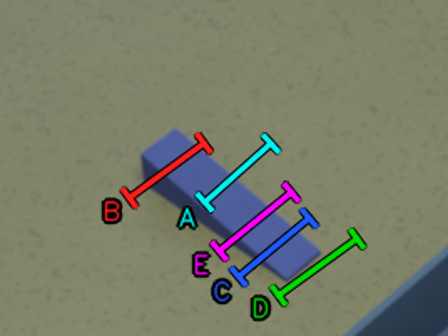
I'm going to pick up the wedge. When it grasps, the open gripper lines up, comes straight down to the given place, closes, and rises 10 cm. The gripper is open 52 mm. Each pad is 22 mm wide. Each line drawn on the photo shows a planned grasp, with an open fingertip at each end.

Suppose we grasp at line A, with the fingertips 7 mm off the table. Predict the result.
A finger hits the wedge on the way in.
